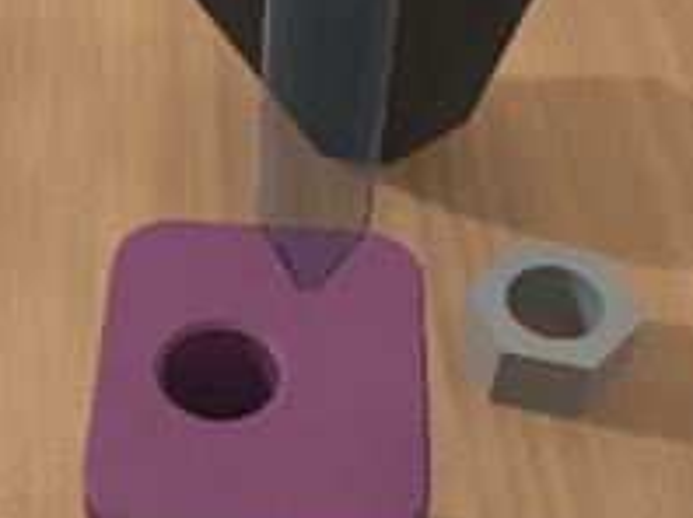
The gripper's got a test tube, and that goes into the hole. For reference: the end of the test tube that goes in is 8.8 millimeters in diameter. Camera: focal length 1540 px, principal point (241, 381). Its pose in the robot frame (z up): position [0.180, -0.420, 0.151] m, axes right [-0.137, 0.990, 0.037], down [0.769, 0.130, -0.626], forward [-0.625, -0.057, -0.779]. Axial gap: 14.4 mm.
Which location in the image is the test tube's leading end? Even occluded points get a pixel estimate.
(308, 282)
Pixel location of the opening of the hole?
(221, 369)
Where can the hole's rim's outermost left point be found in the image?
(161, 364)
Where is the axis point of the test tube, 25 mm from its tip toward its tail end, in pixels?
(328, 39)
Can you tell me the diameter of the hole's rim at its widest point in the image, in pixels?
119 px
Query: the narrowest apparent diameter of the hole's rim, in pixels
92 px
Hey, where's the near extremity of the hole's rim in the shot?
(216, 416)
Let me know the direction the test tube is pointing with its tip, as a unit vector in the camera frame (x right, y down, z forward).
[-0.02, 0.61, 0.79]
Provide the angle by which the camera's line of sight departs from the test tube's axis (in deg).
41.7 degrees
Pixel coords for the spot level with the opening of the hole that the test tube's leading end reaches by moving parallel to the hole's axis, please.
(296, 392)
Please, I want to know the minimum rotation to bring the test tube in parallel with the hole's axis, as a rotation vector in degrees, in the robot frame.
[-1, -1, 0]
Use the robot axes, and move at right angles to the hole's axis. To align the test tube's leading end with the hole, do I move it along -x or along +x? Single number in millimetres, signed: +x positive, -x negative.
-1.5
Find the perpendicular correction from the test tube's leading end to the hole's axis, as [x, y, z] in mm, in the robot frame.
[-1.5, -7.0, 0.0]
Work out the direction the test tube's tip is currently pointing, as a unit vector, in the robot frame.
[-0.02, 0.02, -1.00]
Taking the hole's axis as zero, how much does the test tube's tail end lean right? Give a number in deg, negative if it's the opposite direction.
-0.9
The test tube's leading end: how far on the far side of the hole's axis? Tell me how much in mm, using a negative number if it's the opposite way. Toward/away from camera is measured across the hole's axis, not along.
-2.0
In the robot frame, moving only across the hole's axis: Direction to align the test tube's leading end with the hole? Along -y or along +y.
-y
